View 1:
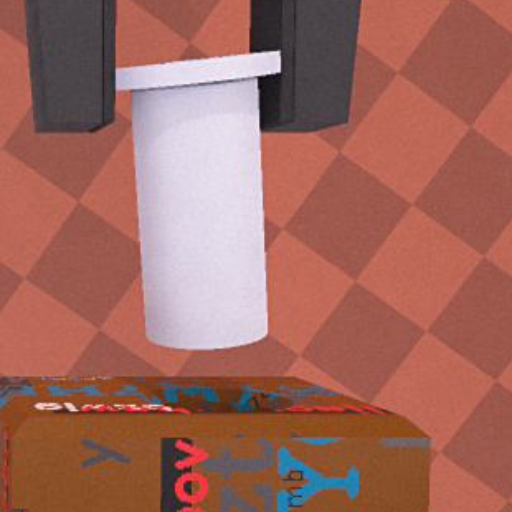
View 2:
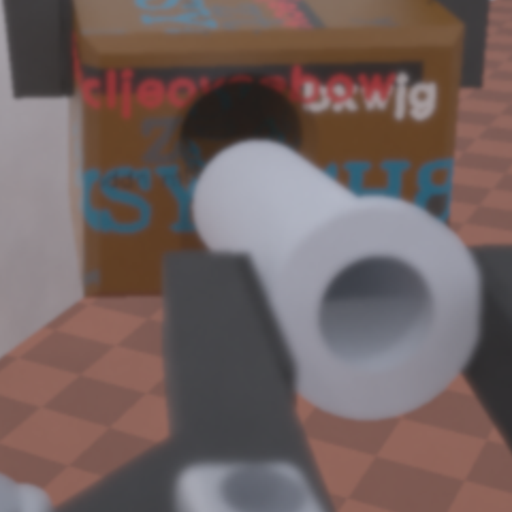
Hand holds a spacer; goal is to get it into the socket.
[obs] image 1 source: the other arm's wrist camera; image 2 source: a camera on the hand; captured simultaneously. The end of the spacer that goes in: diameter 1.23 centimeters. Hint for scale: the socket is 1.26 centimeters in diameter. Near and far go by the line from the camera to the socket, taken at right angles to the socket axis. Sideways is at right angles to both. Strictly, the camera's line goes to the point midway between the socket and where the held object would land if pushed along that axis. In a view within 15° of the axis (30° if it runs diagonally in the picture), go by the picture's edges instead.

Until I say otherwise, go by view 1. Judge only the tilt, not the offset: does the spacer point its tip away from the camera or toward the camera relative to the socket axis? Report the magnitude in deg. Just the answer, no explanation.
10 degrees away

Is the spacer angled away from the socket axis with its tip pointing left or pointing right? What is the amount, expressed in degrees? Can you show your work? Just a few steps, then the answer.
Tip at [206, 332]
20 mm back along its center line: [195, 142]
If it were straight, that would be at [208, 141]
The difference has a component of 12.9 px left
At about 10.14 px/mm, that's 12.9 / 10.14 = 1.3 mm
Its back end leans asin(1.3 / 20) = 4° that way, so its tip points right
So: 4 degrees right

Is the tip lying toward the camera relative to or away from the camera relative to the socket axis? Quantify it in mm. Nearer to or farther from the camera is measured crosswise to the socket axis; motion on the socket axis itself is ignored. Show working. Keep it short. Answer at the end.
View 1: tip at [206, 332], socket at [215, 399]
View 2: tip at [255, 203], socket at [243, 143]
Let g be the gap along the axis, d the offset away from view 1's camera, and s the offset to the right in view 1
s ≈ -1.0 mm
In view 1 it looks 6.9 mm out along the axis: 0.99 g + 0.16 d = 6.9
In view 2 it looks -1.5 mm across the axis (right is positive): -0.68 d - 0.73 s = -1.5
Solving: g = 6.4 mm, d = 3.3 mm
So: 3.3 mm away
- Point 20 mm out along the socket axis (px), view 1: [218, 202]
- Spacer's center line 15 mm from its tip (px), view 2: [312, 255]
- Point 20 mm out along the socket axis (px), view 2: [289, 235]
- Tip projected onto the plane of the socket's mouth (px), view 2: [242, 175]
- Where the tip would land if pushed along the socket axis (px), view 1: [205, 393]

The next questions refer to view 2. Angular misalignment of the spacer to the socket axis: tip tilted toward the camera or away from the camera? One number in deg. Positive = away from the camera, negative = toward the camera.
5

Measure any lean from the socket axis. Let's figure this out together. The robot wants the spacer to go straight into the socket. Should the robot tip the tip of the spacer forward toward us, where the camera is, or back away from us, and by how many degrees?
Forward toward us, 5 degrees.
